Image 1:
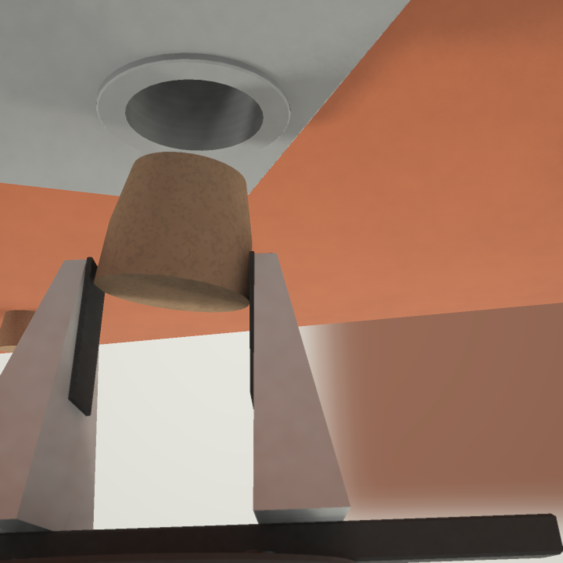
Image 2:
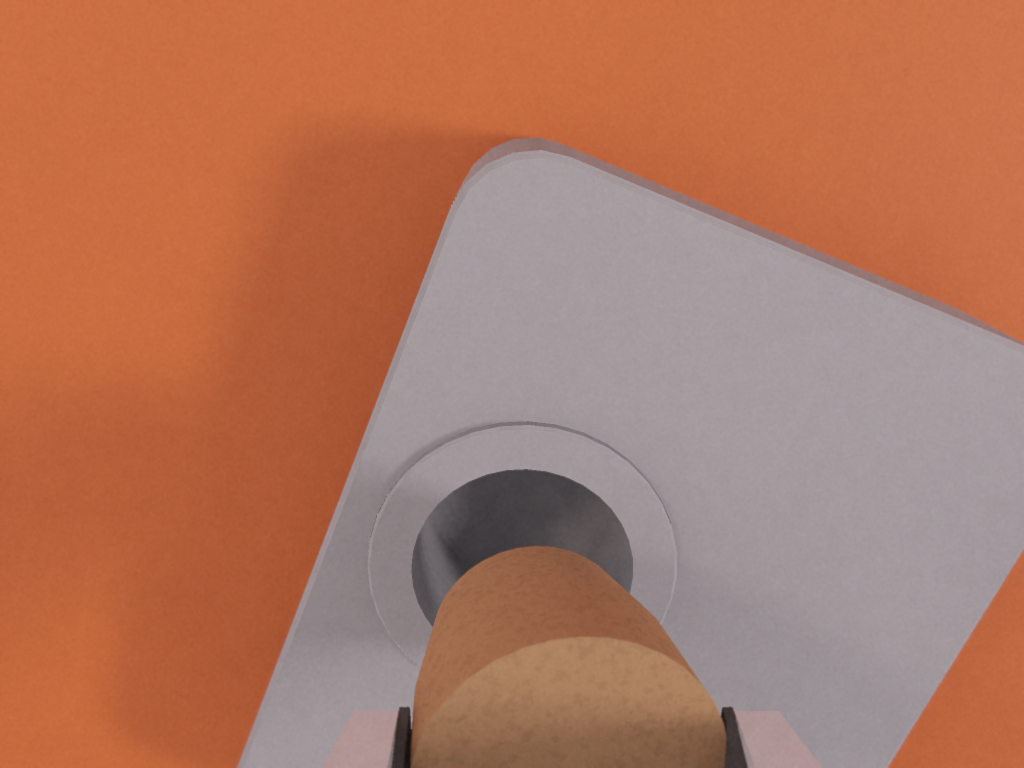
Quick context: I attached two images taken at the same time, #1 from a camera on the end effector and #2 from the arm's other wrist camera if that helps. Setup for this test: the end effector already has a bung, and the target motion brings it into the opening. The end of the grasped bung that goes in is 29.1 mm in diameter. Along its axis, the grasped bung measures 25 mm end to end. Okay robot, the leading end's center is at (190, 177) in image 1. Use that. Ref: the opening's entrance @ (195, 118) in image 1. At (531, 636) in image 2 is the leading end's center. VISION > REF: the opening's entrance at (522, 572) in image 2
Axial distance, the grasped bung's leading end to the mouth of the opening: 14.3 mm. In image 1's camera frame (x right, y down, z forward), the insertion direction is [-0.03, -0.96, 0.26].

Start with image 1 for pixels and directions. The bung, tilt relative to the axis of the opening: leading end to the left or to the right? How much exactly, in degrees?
7° right

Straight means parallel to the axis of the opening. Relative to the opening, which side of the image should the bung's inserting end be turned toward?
Left

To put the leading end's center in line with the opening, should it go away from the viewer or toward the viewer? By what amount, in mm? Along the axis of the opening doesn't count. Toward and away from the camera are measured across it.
0.7 mm away

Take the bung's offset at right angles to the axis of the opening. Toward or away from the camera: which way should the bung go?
Away from the camera

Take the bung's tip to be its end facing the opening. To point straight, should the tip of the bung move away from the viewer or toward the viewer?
away

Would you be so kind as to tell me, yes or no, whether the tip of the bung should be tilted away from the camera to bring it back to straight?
Yes

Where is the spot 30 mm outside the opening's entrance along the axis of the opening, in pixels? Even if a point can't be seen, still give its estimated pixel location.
(194, 249)

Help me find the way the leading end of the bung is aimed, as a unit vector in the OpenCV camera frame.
[0.10, -0.96, 0.25]

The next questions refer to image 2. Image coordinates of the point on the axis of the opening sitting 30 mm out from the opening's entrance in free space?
(525, 712)

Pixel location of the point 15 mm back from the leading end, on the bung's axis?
(552, 712)

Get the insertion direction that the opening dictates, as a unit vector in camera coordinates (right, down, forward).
[0.00, -0.30, 0.95]

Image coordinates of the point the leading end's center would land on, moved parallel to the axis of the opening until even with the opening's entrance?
(529, 577)

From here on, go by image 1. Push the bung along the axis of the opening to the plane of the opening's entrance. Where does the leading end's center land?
(190, 116)
